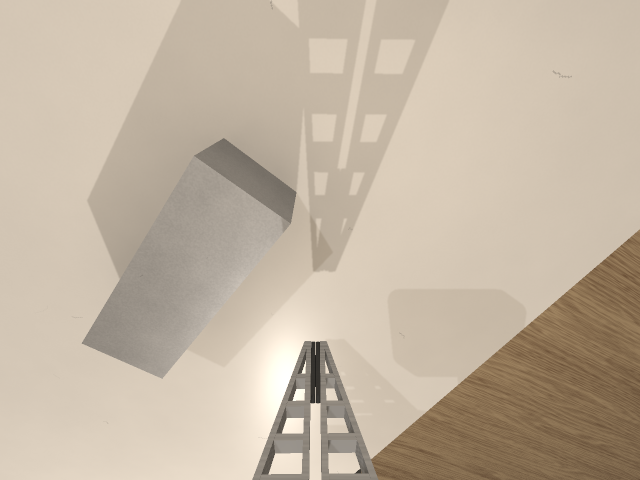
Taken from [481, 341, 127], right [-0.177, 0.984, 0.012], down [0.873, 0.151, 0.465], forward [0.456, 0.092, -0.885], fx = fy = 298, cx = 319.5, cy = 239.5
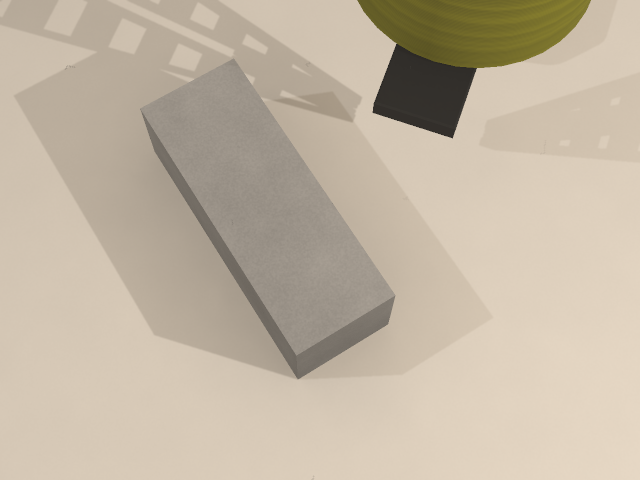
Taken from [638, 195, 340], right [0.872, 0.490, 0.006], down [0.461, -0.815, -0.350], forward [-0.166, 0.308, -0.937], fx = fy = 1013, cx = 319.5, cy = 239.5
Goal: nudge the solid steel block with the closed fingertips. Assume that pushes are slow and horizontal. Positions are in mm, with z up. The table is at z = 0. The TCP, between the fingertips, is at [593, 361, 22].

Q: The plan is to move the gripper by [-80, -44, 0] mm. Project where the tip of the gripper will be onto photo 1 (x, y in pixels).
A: [231, 169]

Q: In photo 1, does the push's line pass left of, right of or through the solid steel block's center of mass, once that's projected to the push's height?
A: Right of it

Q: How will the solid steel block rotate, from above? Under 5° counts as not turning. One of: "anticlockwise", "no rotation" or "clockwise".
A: anticlockwise

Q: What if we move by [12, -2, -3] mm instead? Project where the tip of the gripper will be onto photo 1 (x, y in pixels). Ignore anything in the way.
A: [308, 357]

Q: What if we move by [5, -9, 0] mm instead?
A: [295, 350]

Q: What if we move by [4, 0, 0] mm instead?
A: [314, 351]

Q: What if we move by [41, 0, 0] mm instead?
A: [302, 398]

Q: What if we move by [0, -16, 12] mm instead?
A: [280, 361]
